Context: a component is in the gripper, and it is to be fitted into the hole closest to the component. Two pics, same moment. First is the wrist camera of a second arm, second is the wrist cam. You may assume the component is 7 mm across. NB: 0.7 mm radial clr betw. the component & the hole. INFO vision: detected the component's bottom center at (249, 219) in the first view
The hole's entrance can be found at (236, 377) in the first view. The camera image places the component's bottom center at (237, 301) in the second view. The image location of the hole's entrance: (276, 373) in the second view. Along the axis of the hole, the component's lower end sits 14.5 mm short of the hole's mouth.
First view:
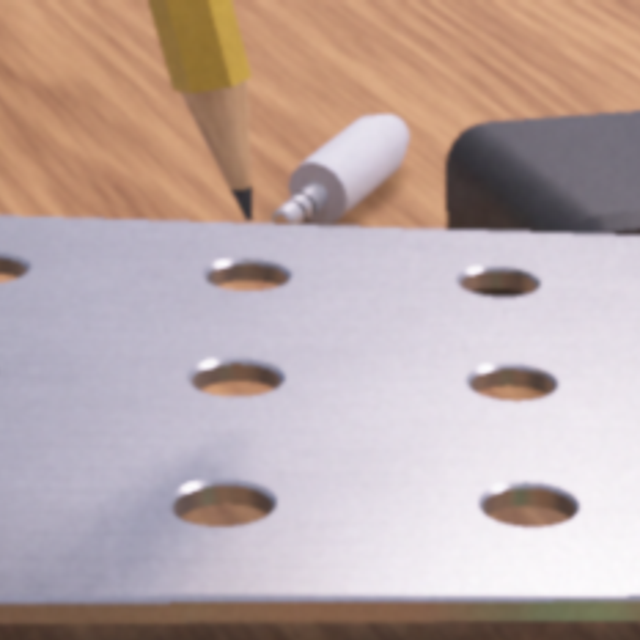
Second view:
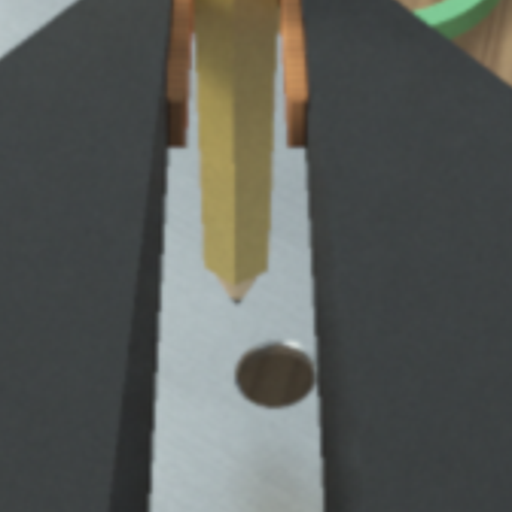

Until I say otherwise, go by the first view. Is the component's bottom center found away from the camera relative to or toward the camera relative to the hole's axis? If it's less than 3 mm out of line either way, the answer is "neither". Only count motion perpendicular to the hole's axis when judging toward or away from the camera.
neither

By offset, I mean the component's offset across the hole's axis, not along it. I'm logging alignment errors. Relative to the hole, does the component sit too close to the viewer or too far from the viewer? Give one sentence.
It sits too far from the viewer.

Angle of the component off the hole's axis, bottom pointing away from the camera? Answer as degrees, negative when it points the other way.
-6

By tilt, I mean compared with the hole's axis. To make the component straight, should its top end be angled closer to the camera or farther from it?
It should be angled closer to the camera.

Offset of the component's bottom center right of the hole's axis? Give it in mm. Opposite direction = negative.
2.5

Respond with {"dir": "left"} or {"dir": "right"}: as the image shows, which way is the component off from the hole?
{"dir": "right"}

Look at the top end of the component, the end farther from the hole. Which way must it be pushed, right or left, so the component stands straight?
Right

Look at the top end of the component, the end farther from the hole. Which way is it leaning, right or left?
Left

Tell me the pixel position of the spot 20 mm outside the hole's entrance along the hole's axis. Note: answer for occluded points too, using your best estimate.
(215, 164)

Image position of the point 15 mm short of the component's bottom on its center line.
(202, 45)

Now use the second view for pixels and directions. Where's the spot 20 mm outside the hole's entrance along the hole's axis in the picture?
(261, 271)

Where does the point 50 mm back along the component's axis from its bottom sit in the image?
(237, 44)

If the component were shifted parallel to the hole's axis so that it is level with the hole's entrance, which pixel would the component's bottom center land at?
(249, 373)

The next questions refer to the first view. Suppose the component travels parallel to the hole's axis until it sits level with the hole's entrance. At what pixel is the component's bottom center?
(263, 370)

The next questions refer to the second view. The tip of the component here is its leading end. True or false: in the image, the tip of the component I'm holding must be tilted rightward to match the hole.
True

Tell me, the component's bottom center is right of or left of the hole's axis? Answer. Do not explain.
left

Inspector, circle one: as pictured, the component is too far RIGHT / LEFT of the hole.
Left
